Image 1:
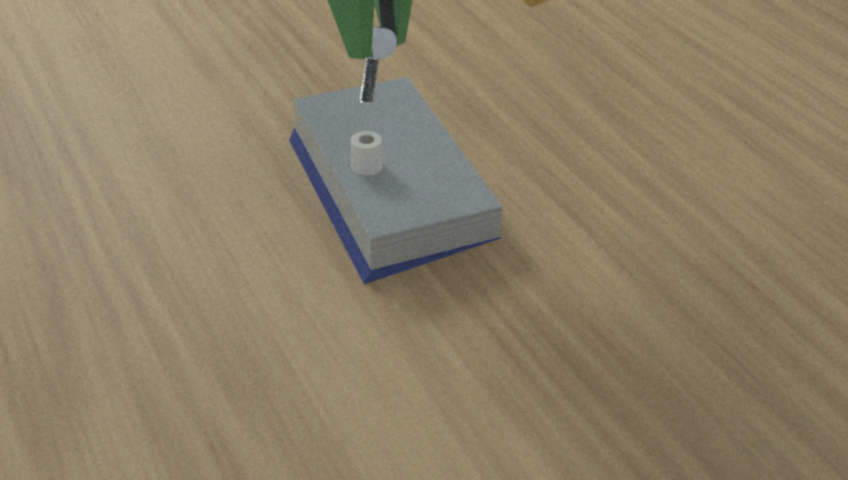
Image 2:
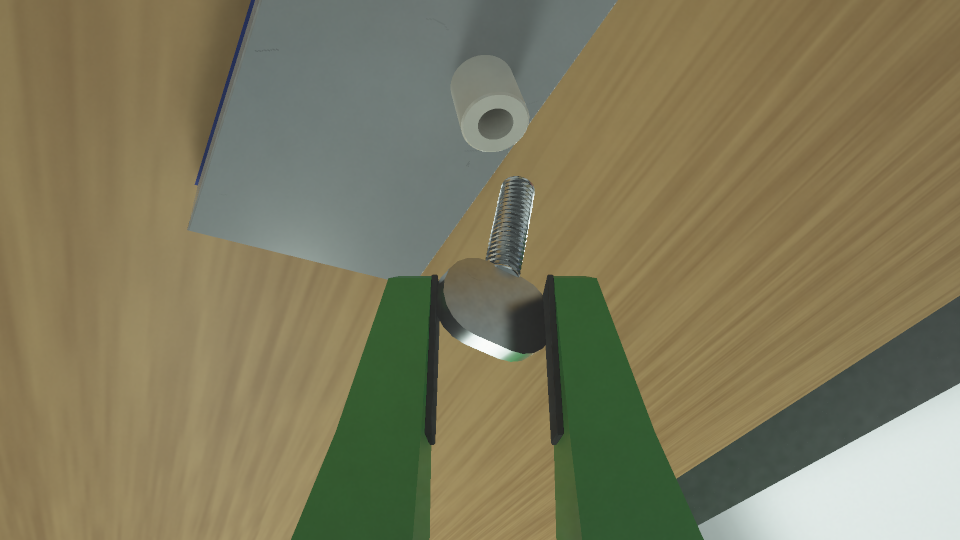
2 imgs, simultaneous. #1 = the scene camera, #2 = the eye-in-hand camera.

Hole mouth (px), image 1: [366, 139]
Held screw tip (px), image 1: [366, 101]
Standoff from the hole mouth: 19.7 mm
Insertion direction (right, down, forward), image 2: [-0.18, -0.73, 0.66]
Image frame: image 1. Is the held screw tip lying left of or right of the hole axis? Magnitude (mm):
0.0 mm
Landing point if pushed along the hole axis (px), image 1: [366, 139]
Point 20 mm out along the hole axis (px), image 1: [366, 101]
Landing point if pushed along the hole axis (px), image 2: [496, 123]
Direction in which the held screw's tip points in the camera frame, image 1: [-0.17, 0.91, 0.37]
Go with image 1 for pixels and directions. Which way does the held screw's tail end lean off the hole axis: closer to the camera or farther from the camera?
Farther
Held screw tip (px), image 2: [518, 187]
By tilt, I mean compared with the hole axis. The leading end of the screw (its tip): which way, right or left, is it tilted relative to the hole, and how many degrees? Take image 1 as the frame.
Left, 9°
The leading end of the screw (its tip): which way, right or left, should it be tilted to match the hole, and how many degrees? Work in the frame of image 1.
Right, 9°
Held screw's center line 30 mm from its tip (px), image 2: [489, 334]
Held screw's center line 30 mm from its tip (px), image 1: [376, 32]
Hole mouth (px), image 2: [495, 124]
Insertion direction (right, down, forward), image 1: [-0.03, 0.75, 0.66]
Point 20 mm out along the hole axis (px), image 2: [518, 189]
